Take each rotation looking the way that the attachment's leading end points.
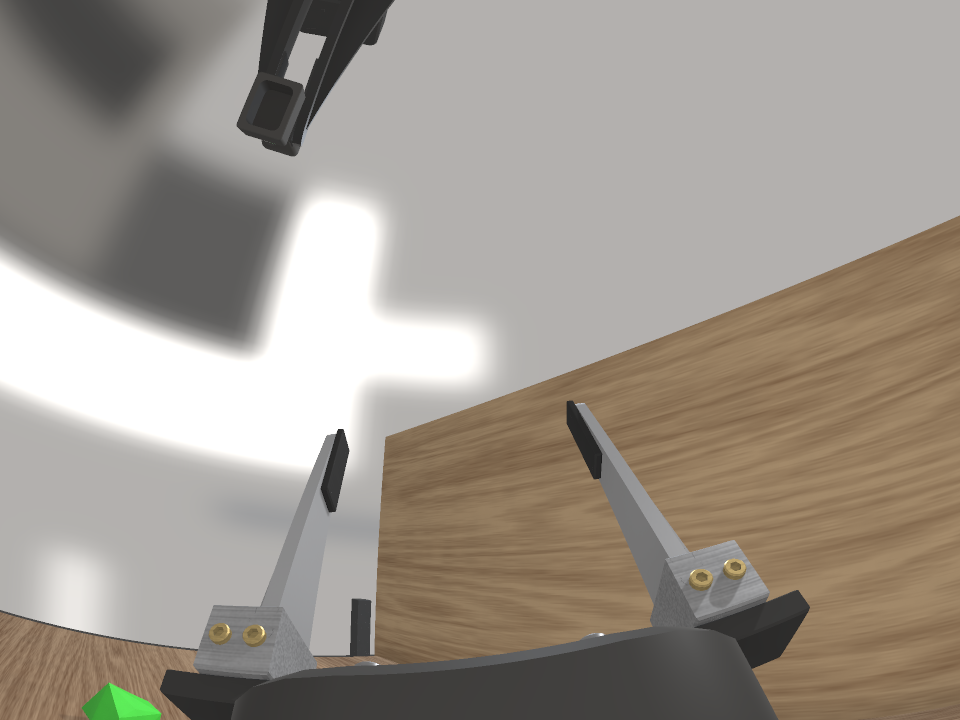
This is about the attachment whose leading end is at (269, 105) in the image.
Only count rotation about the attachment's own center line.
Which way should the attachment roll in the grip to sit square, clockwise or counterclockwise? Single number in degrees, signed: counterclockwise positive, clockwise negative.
-5
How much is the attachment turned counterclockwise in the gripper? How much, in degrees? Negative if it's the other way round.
5
